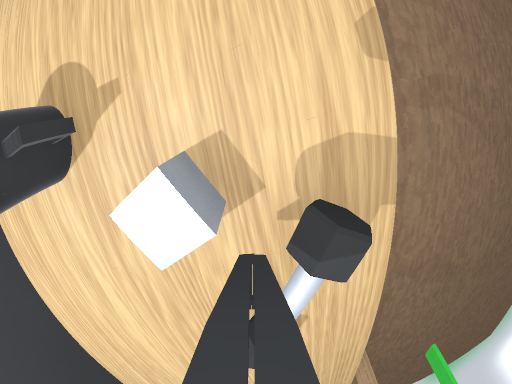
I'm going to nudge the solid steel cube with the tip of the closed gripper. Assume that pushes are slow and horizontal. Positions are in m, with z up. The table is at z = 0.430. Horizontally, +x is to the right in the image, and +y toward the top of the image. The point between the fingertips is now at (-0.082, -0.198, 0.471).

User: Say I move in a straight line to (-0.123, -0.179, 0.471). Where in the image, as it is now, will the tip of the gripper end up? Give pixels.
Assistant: (182, 229)

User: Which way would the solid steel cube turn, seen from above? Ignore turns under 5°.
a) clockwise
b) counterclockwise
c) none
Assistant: c
